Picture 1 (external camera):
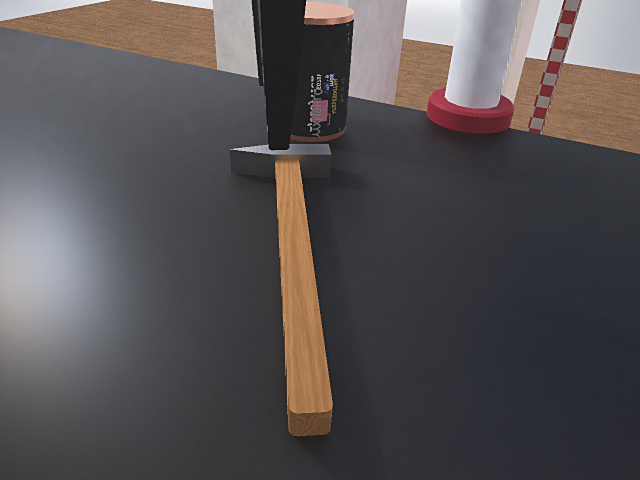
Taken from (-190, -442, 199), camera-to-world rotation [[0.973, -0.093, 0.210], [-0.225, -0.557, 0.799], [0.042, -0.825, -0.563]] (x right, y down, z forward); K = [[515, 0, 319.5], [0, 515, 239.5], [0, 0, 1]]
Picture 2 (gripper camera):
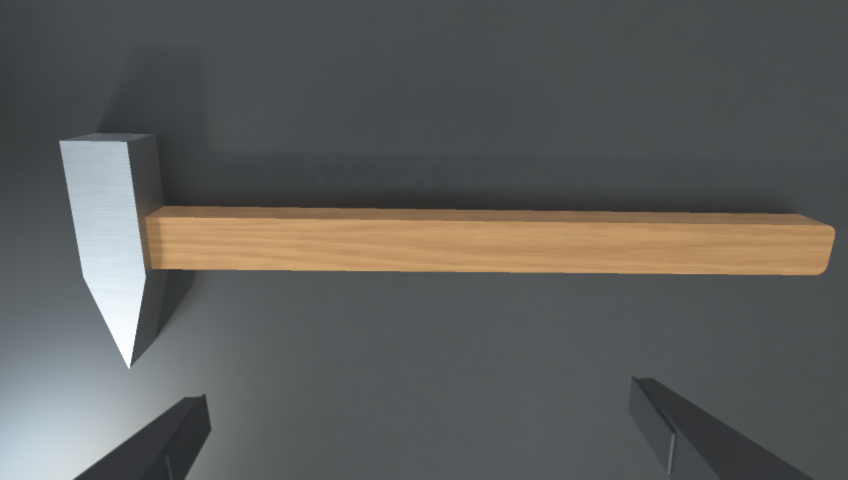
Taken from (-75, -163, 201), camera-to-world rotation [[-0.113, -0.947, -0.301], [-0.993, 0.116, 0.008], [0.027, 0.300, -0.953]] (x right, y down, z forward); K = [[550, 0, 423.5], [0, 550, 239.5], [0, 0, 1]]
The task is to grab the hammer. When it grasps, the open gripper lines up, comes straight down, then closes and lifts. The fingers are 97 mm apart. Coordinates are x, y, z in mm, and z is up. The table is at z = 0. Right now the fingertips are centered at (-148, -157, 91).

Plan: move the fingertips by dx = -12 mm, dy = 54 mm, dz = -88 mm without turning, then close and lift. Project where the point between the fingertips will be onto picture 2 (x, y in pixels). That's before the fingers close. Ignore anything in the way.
(282, 313)

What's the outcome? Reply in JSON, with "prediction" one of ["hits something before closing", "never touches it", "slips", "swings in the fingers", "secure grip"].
{"prediction": "hits something before closing"}

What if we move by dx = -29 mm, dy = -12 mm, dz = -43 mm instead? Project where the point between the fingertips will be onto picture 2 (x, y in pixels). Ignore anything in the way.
(464, 397)

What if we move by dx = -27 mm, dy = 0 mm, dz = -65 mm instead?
(424, 362)

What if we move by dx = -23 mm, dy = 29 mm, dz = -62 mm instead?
(341, 364)

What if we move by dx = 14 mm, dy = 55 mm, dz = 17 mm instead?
(133, 425)
